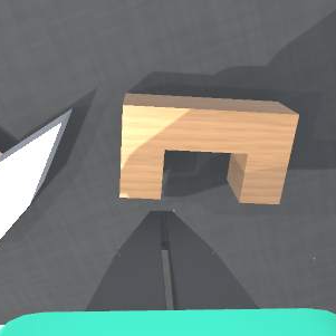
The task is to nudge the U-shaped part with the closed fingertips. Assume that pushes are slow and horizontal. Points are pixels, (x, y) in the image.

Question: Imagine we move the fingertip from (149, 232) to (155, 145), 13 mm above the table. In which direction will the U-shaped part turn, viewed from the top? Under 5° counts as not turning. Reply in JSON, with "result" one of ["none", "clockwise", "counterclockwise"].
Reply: {"result": "clockwise"}
